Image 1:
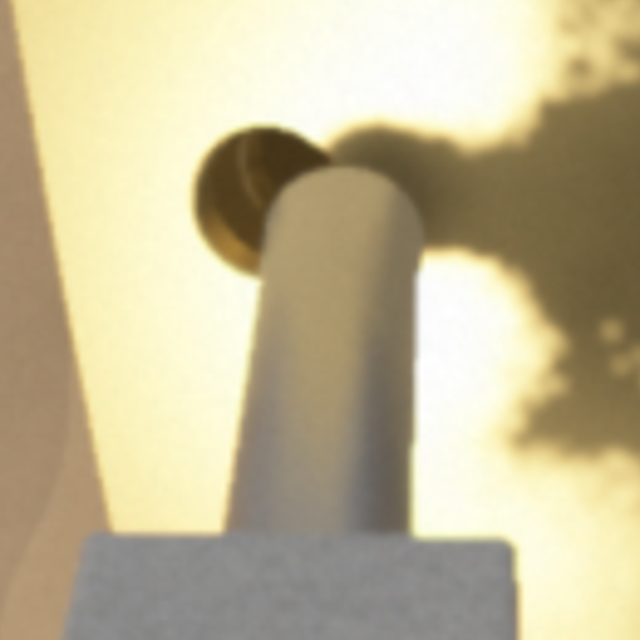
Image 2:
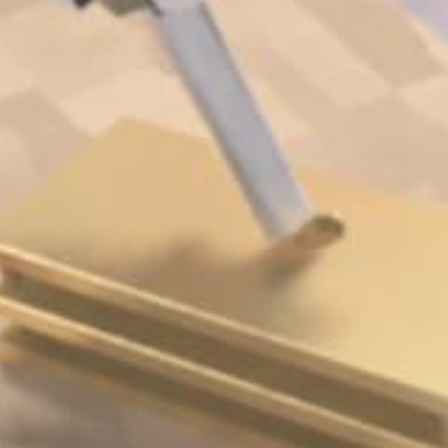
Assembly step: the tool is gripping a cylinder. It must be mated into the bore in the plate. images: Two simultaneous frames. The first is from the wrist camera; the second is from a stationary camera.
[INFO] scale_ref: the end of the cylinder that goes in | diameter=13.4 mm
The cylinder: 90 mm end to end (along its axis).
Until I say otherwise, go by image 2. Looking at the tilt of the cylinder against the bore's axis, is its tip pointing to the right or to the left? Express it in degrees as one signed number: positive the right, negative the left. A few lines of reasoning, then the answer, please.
Tip at (289, 227)
50 mm back along its center line: (199, 56)
If it were straight, that would be at (266, 48)
The difference has a component of 68.0 px to the left
At about 4.53 px/mm, that's 68.0 / 4.53 = 15.0 mm
Its rear end leans asin(15.0 / 50) = 17° that way, so its tip points to the right
Answer: +17

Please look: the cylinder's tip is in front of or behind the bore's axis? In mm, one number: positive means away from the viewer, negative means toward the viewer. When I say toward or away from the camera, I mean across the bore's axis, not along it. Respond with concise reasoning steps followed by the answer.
Image 2: tip at (289, 227), bore at (316, 230)
Image 1: tip at (345, 224), bore at (268, 203)
Let g be the gap along the axis, d the offset away from image 2's camera, and s the offset to the right in image 2
s ≈ -6.2 mm
In image 2 it looks 1.7 mm out along the axis: 0.8 g + 0.59 d + 0.01 s = 1.7
In image 1 it looks -3.5 mm out along the axis: 0.34 g + 0.94 d + 0.05 s = -3.5
Solving: g = 6.4 mm, d = -5.7 mm
Answer: -5.7

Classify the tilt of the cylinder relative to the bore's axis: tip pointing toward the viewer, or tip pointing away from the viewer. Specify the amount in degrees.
6° toward

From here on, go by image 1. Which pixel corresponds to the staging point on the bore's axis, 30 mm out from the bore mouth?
(171, 297)

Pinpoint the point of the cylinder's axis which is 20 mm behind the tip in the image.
(333, 354)

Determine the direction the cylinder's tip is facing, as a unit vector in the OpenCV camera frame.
[0.00, -0.48, 0.88]

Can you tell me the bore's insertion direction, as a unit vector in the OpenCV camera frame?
[0.16, -0.22, 0.96]

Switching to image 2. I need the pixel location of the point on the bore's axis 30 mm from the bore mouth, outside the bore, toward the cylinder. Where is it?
(304, 127)

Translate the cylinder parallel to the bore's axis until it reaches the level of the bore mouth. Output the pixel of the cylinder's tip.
(292, 249)

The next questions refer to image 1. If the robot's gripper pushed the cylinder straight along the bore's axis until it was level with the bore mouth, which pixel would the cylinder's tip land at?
(360, 206)

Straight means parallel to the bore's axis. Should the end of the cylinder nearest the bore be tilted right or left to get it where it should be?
right

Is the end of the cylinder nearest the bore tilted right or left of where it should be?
left

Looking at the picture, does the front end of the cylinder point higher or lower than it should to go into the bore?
higher
